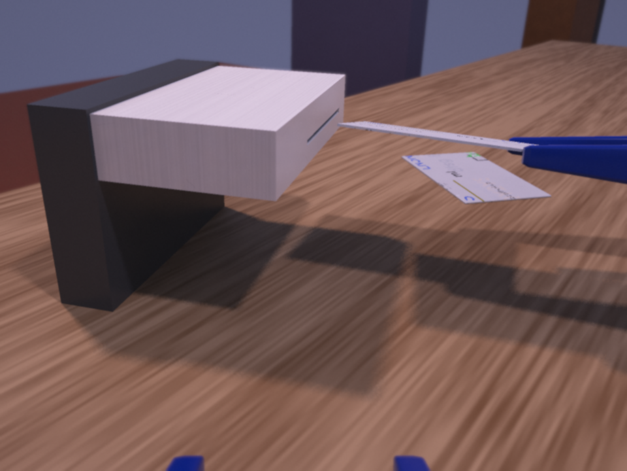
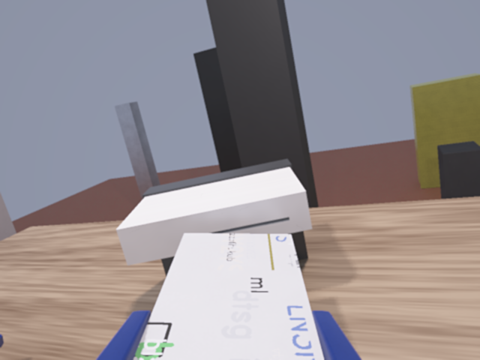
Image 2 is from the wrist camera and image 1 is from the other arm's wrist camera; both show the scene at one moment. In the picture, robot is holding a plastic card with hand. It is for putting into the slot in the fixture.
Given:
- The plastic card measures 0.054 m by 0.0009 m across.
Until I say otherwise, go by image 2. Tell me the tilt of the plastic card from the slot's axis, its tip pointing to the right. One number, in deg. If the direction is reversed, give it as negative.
1.5
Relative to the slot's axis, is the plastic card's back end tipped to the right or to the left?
Left
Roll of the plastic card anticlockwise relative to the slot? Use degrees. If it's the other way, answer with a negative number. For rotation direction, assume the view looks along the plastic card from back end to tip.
-12.0
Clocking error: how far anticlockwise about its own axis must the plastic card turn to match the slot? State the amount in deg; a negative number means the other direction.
12.0
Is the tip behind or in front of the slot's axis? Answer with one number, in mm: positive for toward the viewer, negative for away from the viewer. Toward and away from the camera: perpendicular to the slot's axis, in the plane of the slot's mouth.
1.4
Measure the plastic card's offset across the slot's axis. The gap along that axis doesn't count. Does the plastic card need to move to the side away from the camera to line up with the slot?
Yes
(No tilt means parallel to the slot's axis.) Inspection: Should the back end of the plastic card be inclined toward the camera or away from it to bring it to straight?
The back end should be inclined 2.7° toward the camera.
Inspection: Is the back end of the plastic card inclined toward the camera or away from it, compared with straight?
The back end is inclined 2.7° away from the camera.
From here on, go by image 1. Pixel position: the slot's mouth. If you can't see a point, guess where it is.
[324, 124]
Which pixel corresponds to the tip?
[352, 123]
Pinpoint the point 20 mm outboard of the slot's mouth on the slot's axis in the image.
[374, 129]
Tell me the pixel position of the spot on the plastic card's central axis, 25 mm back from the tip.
[416, 132]
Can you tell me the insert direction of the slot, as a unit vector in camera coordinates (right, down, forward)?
[-0.97, -0.13, 0.21]
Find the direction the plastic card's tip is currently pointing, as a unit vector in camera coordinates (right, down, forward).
[-0.96, -0.18, 0.22]
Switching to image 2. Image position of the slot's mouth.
[239, 228]
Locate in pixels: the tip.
[237, 234]
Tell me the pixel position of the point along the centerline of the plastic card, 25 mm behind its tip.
[235, 259]
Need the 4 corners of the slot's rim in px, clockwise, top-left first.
[189, 236], [288, 217], [289, 220], [190, 240]
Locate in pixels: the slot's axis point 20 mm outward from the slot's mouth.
[239, 244]
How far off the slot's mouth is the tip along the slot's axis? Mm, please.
11.0 mm
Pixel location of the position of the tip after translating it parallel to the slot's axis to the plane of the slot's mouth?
[237, 226]
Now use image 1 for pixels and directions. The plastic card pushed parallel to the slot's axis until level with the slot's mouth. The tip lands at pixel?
[324, 121]
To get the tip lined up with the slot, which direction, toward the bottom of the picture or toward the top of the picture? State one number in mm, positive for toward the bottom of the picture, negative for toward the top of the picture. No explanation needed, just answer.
1.4
